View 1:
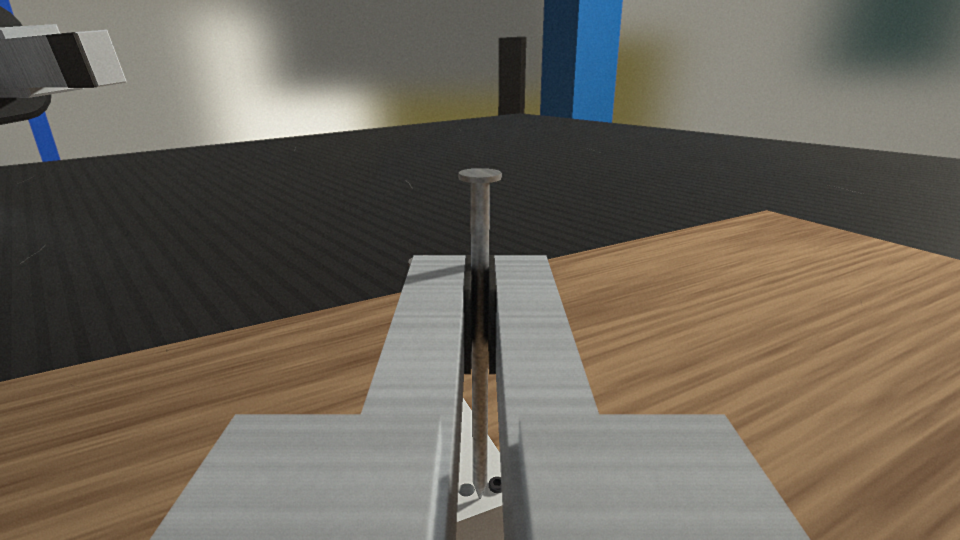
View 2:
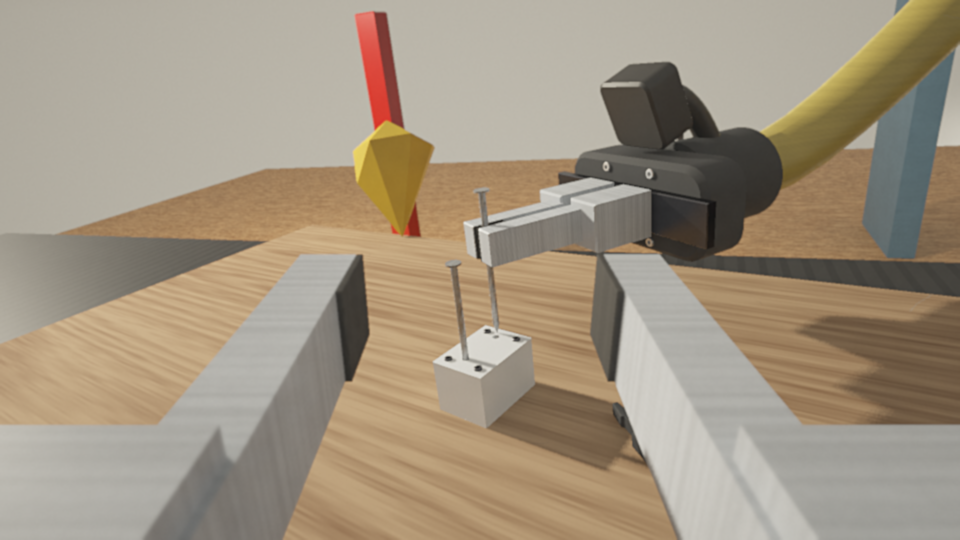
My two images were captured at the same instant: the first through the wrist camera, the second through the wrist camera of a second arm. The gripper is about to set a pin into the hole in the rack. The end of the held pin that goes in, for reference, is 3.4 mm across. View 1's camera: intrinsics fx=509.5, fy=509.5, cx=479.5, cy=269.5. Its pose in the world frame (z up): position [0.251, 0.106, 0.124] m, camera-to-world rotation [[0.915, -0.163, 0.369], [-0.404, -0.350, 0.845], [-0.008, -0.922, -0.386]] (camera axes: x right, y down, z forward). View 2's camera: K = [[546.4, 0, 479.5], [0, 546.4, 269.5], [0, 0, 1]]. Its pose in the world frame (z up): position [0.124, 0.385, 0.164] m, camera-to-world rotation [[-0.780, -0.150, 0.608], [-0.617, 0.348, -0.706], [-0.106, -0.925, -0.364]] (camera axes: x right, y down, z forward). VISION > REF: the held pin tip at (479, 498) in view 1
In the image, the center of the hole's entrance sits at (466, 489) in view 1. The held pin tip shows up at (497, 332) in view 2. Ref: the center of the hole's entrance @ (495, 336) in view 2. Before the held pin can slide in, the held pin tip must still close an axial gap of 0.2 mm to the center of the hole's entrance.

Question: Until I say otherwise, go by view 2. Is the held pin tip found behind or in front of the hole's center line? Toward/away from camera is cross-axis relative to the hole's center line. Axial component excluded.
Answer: behind
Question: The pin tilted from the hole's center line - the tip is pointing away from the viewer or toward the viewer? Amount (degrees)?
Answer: 0 deg
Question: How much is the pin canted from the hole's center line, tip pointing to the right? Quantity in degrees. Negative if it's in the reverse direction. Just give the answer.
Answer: 0
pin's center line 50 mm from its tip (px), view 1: (479, 307)
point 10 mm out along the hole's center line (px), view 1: (465, 457)
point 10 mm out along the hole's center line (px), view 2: (494, 319)
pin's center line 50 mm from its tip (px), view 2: (487, 242)
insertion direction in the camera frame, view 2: [0.11, 0.93, 0.36]
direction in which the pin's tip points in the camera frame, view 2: [0.11, 0.93, 0.36]
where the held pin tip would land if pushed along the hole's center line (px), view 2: (497, 332)
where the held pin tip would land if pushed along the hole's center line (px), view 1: (480, 498)
